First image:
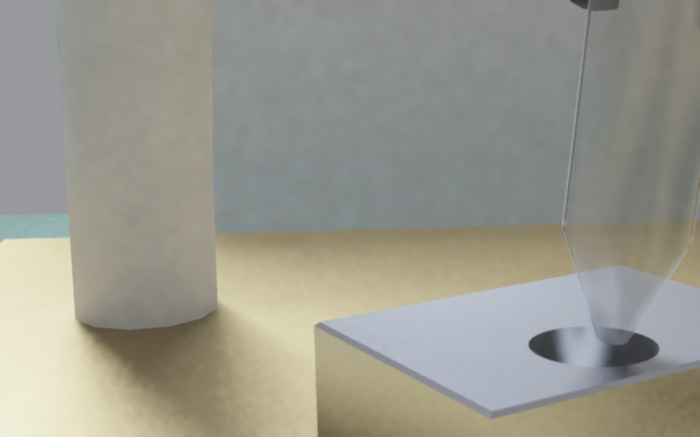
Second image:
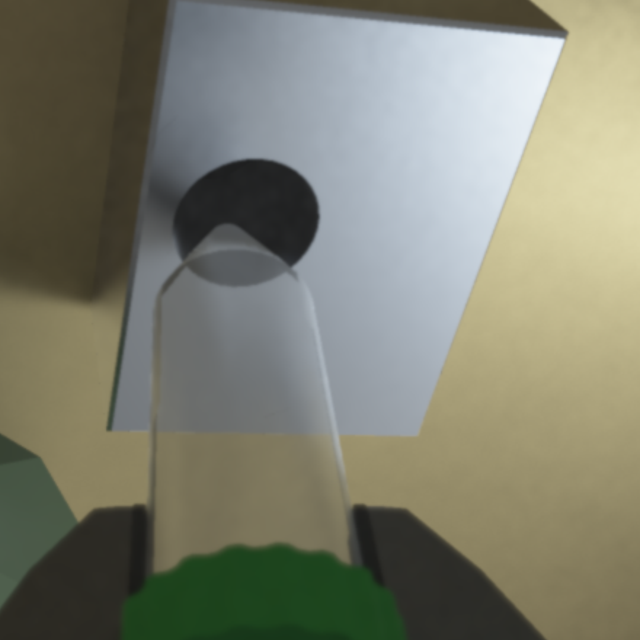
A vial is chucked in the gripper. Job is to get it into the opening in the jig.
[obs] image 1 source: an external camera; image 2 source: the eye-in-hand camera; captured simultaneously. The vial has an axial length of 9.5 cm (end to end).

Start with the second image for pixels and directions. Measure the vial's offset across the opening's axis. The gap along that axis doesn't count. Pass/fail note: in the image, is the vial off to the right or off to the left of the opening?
Off to the left

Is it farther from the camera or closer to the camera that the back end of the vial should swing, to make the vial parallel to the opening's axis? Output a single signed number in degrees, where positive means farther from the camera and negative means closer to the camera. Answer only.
+2.5

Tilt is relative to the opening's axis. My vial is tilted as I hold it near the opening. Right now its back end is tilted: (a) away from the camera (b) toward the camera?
b

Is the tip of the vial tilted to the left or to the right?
The tip is tilted to the right.

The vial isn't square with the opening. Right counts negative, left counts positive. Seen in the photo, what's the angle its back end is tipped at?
7.5°
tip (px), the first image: (612, 338)
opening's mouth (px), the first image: (593, 345)
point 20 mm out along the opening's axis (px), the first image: (594, 254)
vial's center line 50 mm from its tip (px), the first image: (643, 106)
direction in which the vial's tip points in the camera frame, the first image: [-0.06, 0.95, 0.31]
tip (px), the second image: (226, 239)
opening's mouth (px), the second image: (246, 225)
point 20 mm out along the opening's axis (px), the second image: (269, 287)
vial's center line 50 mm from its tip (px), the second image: (241, 428)
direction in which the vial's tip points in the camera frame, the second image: [0.00, -0.58, 0.82]
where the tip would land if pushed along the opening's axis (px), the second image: (224, 232)
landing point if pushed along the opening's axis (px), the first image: (611, 348)

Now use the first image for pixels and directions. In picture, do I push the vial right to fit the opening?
No

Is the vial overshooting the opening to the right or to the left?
right
